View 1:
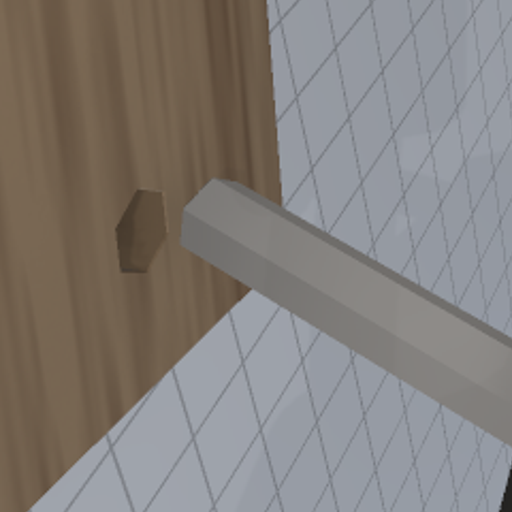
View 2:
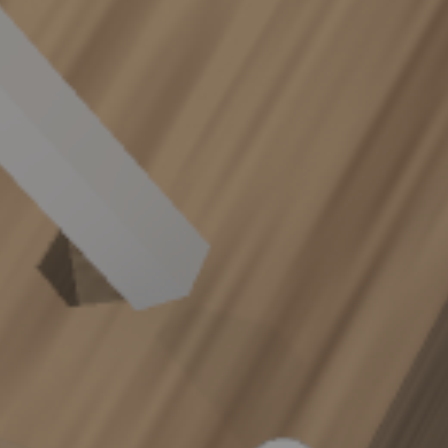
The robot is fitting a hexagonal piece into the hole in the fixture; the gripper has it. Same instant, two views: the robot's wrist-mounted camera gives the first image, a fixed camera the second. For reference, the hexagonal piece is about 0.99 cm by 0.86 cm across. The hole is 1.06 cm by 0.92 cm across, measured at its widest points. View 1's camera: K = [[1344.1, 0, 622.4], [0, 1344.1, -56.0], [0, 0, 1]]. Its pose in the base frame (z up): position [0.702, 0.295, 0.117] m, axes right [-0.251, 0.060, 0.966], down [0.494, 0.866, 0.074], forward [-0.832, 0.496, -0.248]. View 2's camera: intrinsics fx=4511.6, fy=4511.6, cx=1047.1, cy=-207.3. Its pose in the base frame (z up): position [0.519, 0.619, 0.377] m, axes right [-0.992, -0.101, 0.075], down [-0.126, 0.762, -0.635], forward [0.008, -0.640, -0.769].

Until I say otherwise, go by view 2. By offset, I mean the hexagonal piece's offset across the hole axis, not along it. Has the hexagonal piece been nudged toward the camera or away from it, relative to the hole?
Toward it
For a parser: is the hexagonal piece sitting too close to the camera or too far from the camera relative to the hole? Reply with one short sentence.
It is too close to the camera.
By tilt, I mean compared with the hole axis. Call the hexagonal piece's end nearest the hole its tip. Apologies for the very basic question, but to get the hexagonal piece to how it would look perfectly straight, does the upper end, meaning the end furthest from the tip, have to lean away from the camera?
Yes
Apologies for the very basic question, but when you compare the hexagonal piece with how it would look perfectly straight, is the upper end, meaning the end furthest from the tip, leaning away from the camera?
No
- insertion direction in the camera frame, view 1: [-0.97, -0.07, 0.25]
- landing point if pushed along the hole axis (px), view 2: (164, 288)
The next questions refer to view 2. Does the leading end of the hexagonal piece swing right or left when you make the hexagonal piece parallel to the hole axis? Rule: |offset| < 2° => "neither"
left
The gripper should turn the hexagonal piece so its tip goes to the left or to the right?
So the tip goes to the left.
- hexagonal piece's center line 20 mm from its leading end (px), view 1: (333, 285)
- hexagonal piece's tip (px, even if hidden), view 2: (160, 264)
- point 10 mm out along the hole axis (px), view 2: (87, 197)
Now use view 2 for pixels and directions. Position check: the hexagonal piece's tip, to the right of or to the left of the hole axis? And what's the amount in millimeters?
6 mm right
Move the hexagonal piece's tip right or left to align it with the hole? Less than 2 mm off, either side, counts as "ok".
left
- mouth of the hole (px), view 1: (143, 230)
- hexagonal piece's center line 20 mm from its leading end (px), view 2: (68, 161)
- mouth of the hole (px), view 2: (97, 259)
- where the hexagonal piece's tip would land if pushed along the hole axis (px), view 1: (177, 207)
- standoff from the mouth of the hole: 4 mm
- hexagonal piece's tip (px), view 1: (206, 211)
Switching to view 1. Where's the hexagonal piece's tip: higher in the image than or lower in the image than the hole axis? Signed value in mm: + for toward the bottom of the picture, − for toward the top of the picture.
-3
